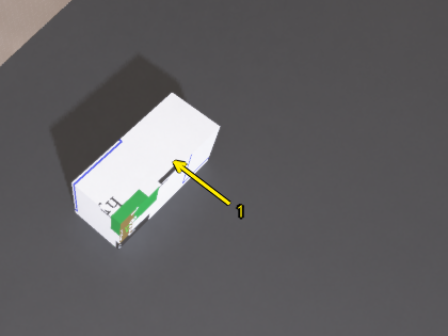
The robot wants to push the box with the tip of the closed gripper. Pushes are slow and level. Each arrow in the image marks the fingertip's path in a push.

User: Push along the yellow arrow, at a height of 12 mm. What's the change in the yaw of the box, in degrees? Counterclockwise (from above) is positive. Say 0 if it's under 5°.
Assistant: 36

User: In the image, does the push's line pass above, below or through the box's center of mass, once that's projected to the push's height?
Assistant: Above it

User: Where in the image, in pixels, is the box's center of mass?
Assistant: (145, 170)

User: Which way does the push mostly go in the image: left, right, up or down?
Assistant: left

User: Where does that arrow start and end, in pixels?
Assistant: From (228, 203) to (175, 162)
